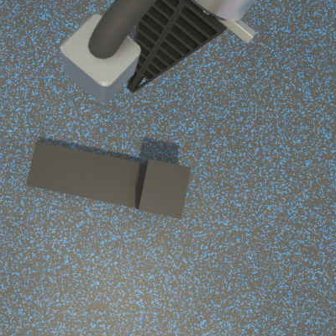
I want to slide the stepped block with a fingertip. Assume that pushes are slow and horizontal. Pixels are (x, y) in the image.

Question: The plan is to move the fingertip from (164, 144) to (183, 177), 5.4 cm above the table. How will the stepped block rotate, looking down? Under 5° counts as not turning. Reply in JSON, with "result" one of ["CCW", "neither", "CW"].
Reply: {"result": "CW"}
